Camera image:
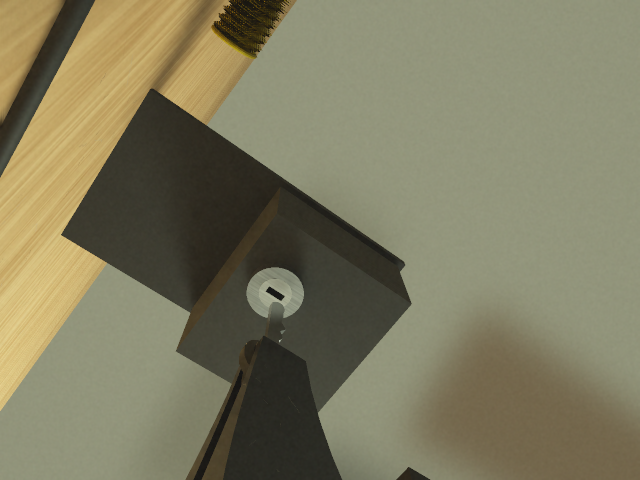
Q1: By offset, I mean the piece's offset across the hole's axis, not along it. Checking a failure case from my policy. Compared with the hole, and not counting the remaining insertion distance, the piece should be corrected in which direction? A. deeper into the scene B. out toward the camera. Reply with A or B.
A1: B
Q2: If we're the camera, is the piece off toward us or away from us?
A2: away from us
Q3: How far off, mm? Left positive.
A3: -1.8 mm
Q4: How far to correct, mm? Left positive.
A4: 1.8 mm
